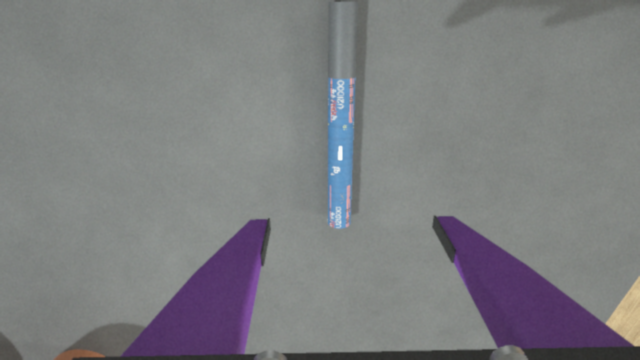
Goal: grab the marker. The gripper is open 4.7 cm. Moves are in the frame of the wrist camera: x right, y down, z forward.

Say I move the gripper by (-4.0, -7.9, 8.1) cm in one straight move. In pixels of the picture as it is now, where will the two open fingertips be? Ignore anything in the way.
(212, 48) and (305, 47)

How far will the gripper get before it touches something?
All the way
